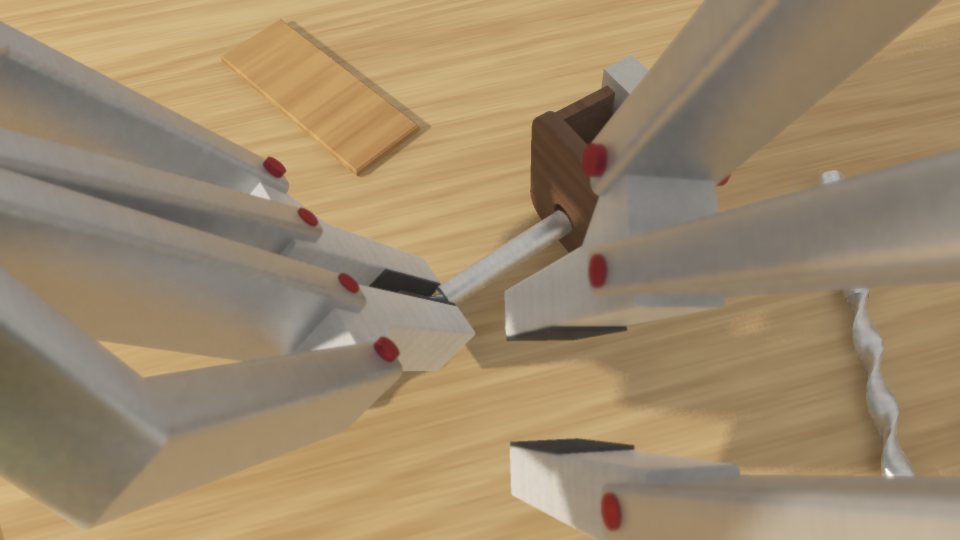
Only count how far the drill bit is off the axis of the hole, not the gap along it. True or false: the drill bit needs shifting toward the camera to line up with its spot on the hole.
False
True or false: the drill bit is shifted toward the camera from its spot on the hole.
True
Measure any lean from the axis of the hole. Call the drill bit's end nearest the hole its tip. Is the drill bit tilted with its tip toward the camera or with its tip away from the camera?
It's tilted 2° with its tip away from the camera.
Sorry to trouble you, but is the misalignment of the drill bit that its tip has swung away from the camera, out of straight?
Yes
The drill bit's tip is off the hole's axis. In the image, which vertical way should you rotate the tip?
Down
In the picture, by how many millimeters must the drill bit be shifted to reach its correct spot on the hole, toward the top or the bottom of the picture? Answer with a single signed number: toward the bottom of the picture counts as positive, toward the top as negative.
-1.0 mm
